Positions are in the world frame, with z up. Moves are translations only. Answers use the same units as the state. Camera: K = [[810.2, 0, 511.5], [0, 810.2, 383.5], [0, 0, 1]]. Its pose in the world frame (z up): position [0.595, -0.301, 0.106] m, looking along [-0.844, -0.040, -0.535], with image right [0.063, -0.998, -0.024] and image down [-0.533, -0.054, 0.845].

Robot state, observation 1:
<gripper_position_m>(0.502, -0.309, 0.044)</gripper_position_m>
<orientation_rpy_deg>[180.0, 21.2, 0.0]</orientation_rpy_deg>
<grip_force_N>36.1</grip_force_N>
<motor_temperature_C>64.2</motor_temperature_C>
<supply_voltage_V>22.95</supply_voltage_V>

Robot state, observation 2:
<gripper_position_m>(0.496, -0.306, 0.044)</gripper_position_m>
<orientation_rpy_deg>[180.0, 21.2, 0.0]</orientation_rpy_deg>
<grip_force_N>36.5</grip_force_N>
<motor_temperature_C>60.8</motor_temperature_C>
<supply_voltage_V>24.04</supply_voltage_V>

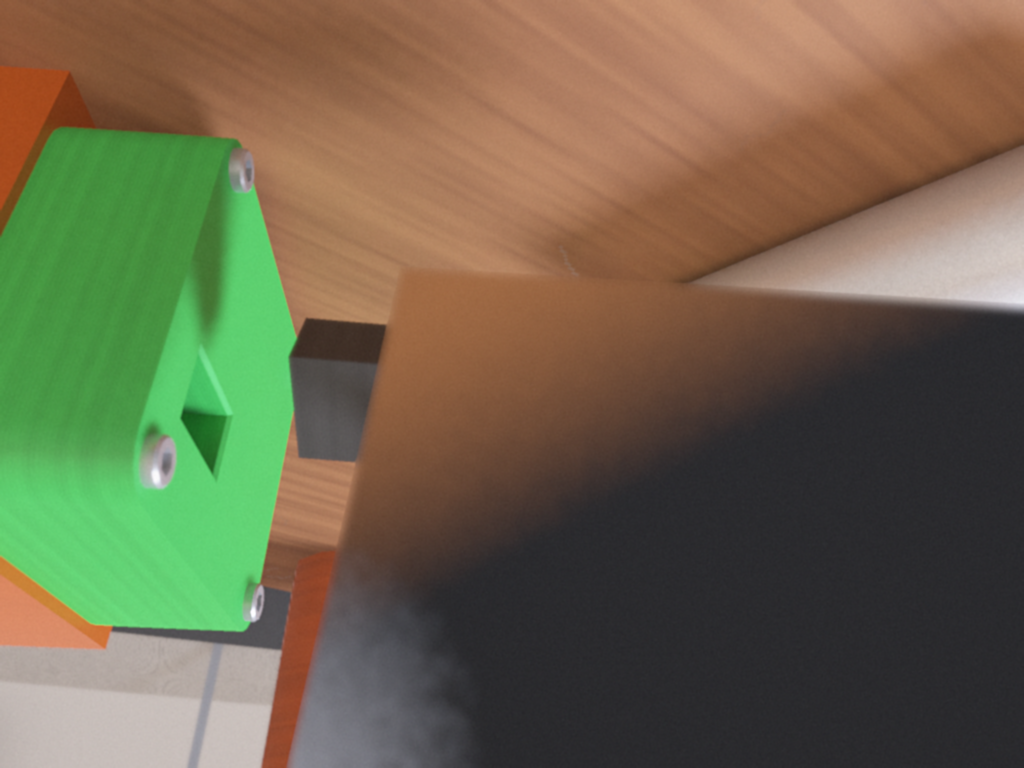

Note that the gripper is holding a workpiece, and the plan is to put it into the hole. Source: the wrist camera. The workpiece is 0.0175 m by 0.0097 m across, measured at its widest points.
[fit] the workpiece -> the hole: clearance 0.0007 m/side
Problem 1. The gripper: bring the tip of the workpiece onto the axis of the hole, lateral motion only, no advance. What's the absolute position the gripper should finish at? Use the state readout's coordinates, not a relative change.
(0.487, -0.306, 0.044)

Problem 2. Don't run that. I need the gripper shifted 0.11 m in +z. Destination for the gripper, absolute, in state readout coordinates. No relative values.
(0.496, -0.306, 0.154)

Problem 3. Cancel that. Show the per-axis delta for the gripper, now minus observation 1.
(-0.006, 0.003, 0.000)
